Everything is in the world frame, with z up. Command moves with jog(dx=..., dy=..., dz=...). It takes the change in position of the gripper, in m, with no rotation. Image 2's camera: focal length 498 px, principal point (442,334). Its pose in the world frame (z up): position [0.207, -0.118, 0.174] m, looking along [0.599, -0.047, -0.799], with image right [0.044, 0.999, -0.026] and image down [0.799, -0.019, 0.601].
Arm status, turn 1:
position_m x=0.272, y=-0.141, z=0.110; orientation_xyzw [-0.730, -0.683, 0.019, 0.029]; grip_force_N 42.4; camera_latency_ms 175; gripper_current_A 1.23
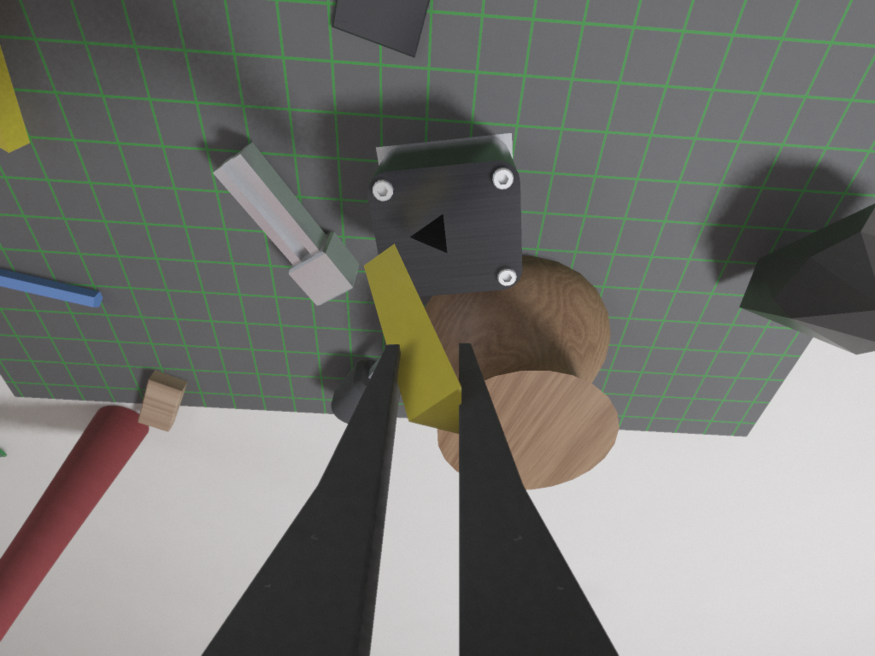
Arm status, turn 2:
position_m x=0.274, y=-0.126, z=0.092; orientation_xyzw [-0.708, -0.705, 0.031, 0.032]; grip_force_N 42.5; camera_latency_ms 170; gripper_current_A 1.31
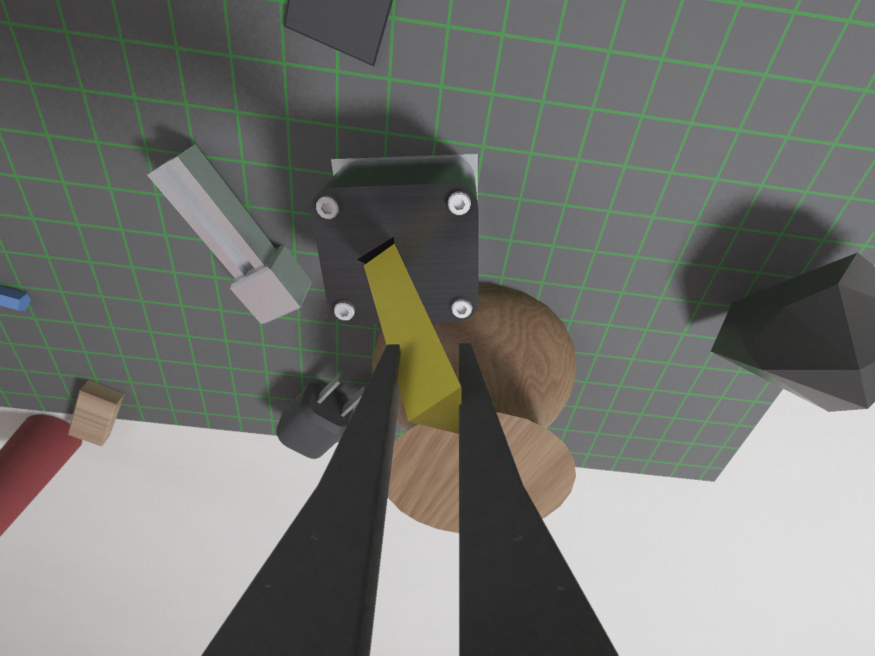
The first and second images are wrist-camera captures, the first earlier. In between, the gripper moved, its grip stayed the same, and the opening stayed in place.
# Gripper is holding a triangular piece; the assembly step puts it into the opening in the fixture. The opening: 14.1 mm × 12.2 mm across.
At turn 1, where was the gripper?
x=0.272, y=-0.141, z=0.110
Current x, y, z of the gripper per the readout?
x=0.274, y=-0.126, z=0.092
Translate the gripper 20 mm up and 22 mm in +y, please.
jog(dx=0.000, dy=0.022, dz=0.020)
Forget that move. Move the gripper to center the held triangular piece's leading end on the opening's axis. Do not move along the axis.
jog(dx=0.000, dy=-0.001, dz=0.000)
